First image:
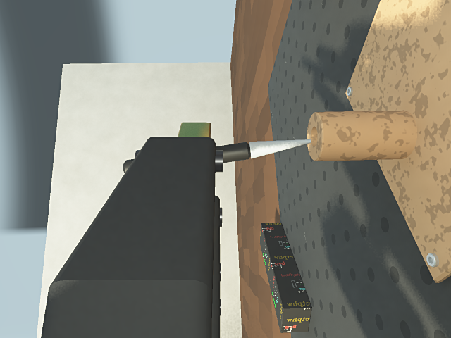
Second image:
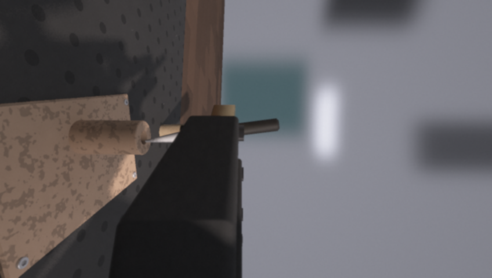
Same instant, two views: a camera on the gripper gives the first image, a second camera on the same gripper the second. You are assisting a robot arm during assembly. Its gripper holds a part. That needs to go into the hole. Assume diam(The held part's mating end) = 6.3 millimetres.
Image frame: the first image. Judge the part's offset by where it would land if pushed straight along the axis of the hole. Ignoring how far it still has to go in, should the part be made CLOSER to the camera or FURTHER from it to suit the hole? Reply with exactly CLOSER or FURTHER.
FURTHER

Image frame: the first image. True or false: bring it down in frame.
False

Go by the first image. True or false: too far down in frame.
True

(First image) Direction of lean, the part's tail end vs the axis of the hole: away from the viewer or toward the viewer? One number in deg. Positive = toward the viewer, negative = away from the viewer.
-4

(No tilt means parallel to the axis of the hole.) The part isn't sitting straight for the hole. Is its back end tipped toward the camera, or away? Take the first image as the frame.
Away
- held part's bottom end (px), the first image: [310, 141]
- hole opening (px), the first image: [314, 136]
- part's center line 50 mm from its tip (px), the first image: [174, 161]
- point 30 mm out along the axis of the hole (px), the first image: [232, 138]
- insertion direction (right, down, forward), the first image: [1.00, -0.03, 0.04]
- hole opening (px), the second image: [144, 137]
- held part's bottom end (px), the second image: [145, 141]
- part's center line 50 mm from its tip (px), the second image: [241, 129]
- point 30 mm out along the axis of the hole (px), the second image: [200, 138]
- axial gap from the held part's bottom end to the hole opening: 2.3 mm
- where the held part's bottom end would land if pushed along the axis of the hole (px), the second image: [141, 141]
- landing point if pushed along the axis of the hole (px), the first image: [316, 140]

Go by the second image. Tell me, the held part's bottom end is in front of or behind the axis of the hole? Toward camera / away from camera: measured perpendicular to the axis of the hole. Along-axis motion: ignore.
in front
